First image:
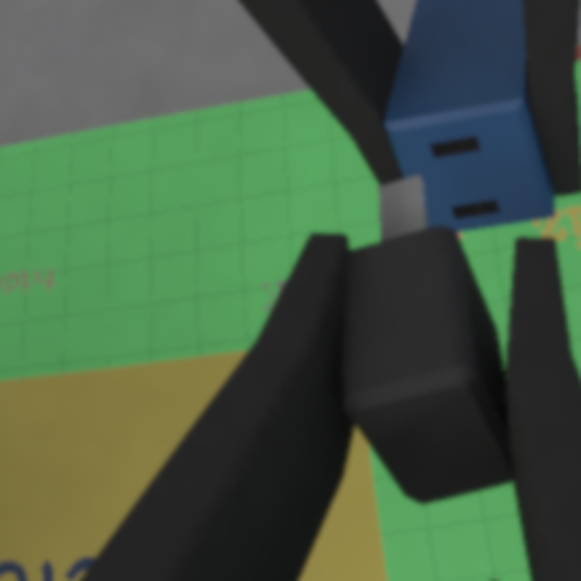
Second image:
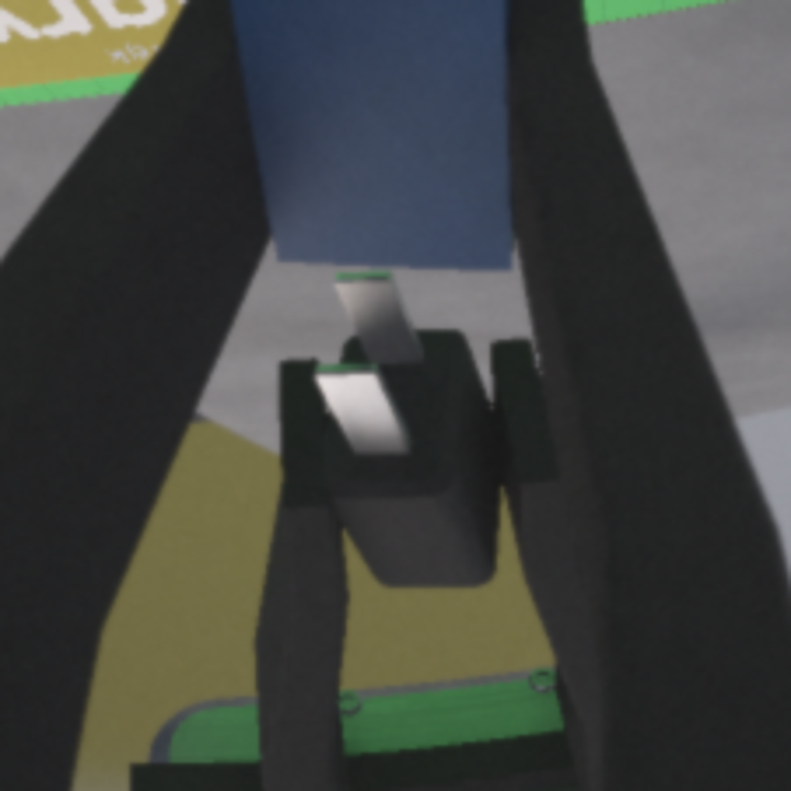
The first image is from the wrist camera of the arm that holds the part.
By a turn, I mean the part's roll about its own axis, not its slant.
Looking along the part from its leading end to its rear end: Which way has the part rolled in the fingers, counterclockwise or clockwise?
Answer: Clockwise
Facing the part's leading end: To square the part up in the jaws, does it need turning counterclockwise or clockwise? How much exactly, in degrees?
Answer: Counterclockwise, 13 degrees
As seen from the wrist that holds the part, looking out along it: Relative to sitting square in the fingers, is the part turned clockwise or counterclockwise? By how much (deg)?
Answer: Counterclockwise, 13 degrees
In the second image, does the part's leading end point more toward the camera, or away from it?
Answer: Toward
